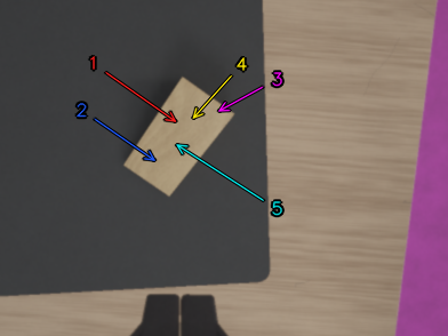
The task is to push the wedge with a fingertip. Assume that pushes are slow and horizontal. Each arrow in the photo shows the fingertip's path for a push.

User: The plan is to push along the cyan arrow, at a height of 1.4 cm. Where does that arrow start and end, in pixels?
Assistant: From [263, 200] to [177, 145]

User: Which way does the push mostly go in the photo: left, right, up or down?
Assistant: left

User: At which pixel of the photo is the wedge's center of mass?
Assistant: [184, 128]

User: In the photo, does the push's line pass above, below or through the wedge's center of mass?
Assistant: Below it

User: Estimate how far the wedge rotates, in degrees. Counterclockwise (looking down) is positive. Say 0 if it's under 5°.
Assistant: -39
